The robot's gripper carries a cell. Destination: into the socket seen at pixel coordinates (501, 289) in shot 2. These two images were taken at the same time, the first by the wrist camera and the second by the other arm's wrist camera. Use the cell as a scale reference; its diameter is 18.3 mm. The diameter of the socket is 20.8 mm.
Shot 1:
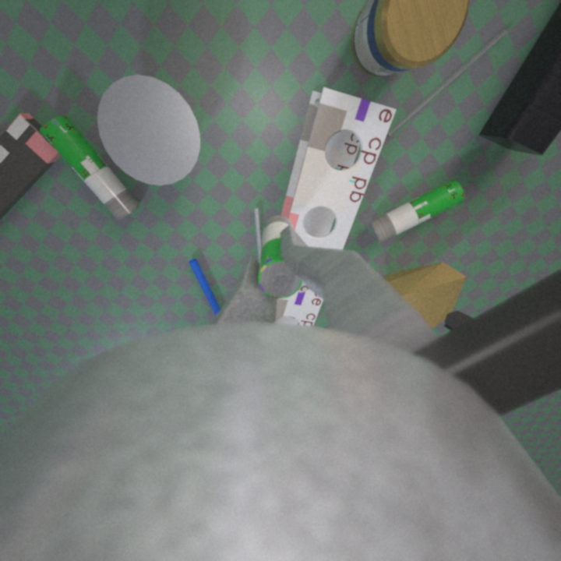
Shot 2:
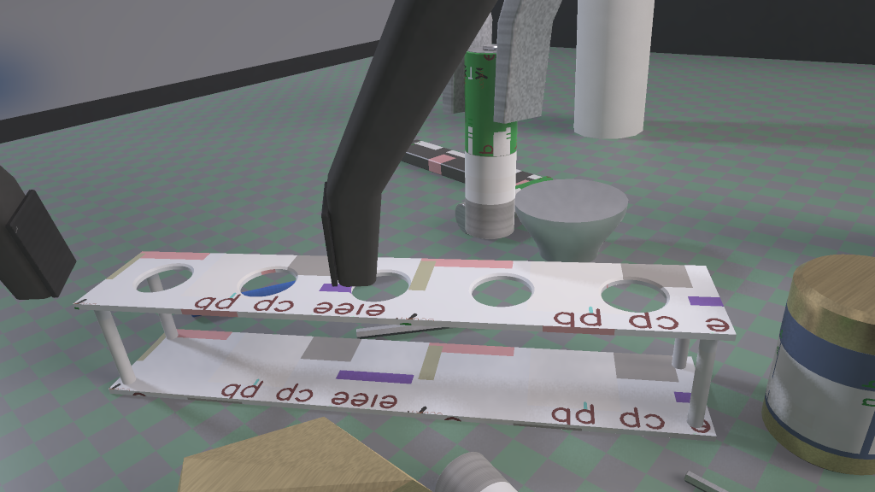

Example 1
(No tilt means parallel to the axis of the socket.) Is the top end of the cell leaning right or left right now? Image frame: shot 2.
Right
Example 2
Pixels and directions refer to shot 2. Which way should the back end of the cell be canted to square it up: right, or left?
It should be canted left.
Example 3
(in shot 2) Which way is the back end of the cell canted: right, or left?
It's canted right.
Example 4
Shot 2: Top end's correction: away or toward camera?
toward
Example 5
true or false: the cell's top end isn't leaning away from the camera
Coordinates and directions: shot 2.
false
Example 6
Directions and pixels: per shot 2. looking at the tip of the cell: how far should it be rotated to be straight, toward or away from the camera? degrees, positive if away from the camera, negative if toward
+2.1°
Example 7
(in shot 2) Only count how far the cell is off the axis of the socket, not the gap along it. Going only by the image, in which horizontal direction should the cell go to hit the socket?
Rightward
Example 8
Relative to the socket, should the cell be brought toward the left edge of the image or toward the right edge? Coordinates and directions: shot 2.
It should be brought toward the right edge.
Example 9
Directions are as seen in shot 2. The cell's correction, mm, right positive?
3.6 mm
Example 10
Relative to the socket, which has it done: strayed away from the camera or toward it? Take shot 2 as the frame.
away
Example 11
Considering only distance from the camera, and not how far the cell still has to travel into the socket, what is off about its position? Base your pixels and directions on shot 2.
It is too far from the camera
